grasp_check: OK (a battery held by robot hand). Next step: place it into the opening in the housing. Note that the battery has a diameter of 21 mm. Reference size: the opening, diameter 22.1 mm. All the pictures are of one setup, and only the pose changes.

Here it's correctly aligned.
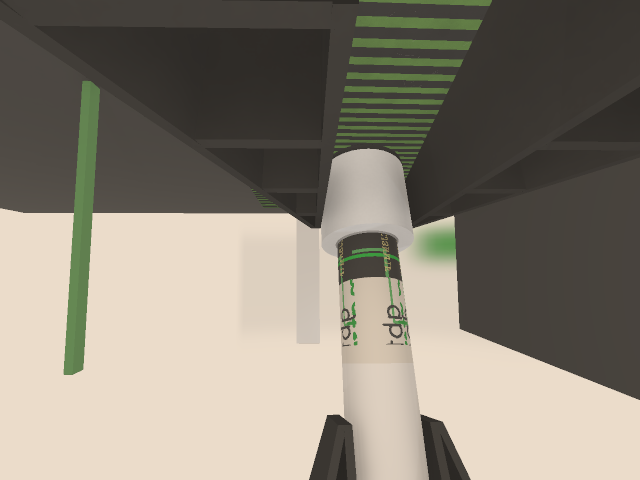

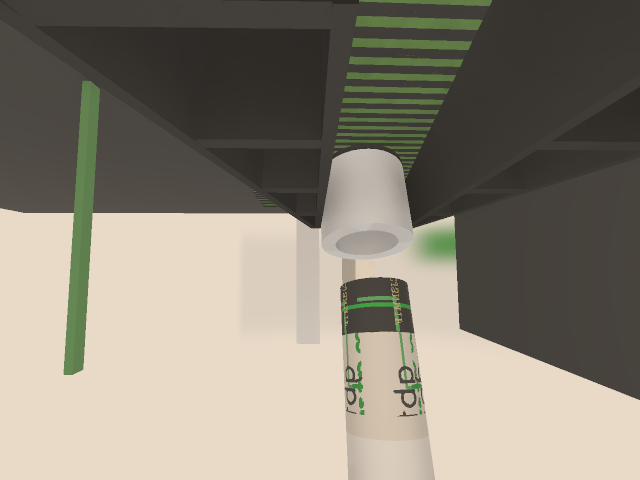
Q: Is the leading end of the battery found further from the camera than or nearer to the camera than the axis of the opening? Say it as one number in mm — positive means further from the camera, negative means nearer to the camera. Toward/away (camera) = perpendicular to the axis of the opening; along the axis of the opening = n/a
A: -4.5
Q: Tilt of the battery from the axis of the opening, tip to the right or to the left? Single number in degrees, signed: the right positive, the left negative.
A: 0.0
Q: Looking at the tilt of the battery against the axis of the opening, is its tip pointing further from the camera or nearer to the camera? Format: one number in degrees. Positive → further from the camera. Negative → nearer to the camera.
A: 0.0
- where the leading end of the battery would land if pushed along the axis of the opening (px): (368, 238)

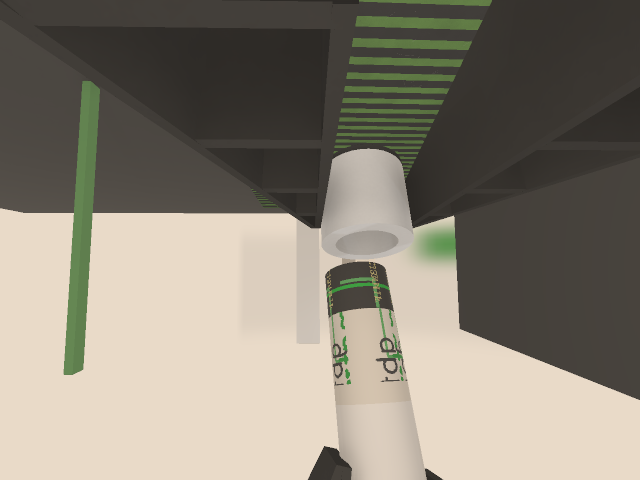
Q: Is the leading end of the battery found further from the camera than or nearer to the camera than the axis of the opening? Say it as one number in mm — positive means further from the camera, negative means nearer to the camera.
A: 0.7
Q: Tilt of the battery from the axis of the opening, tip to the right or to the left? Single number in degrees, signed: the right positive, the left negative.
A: -3.9
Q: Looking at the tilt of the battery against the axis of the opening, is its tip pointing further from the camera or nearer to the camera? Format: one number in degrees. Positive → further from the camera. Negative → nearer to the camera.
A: 4.5
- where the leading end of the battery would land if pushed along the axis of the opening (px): (353, 245)

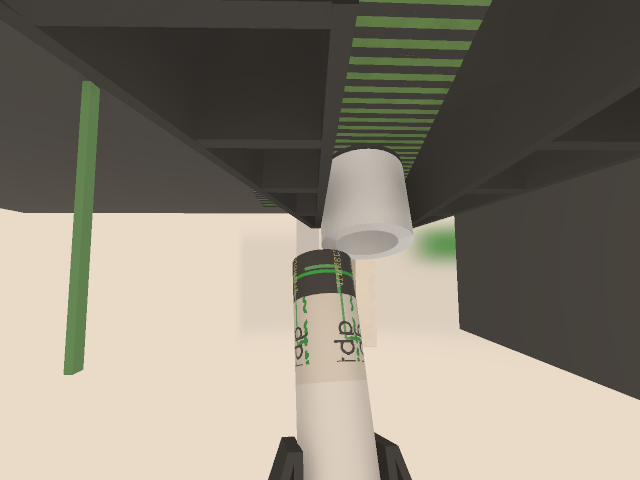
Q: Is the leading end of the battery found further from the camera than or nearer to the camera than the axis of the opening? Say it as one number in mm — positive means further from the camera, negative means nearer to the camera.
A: 1.1
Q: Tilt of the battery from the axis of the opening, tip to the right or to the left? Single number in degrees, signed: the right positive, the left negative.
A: -3.7
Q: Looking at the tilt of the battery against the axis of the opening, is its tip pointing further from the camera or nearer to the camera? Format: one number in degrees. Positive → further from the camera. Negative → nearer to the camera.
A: 4.1
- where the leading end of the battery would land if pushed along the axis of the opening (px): (321, 247)

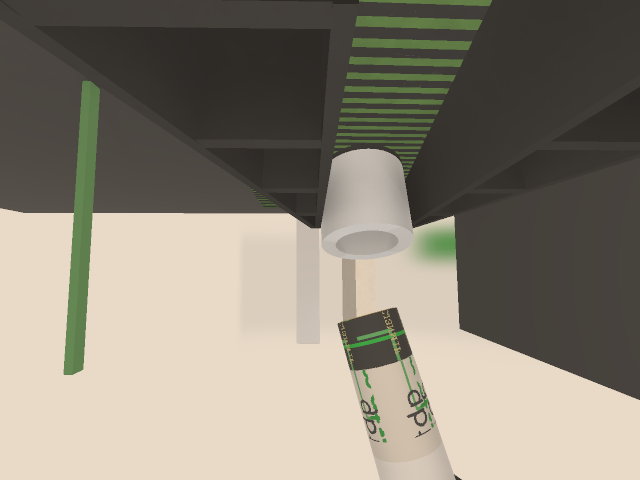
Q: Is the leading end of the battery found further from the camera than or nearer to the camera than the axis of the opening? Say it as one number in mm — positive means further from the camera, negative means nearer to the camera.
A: 5.6
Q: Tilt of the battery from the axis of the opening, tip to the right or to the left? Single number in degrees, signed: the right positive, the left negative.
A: -12.9
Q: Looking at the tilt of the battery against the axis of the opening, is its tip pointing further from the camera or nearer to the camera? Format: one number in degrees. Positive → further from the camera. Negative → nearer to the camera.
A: -8.4
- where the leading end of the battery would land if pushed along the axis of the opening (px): (361, 250)
